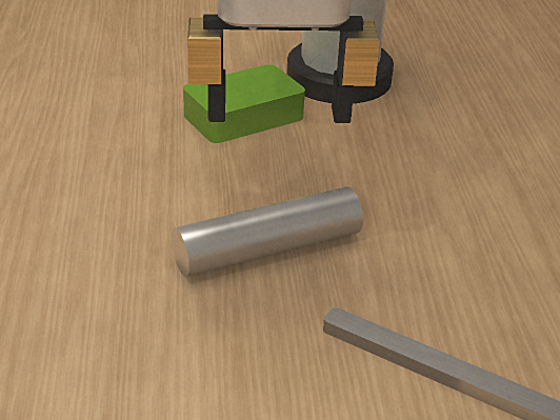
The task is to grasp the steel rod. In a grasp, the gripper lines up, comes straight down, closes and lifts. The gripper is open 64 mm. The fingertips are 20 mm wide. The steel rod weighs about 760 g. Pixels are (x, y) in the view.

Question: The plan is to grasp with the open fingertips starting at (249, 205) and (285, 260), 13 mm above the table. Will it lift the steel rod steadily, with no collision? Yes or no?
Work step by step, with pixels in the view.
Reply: Way in: clear.
The fingers overlap it by 19 mm from their tips.
Width at the pads: 32 mm
Once gripped, the pads press on it head-on.
Weight: about 760 g
Center of mass: (268, 230), 0 mm horizontally from the middle of where it's gripped
The pads can hold that.
Answer: Yes
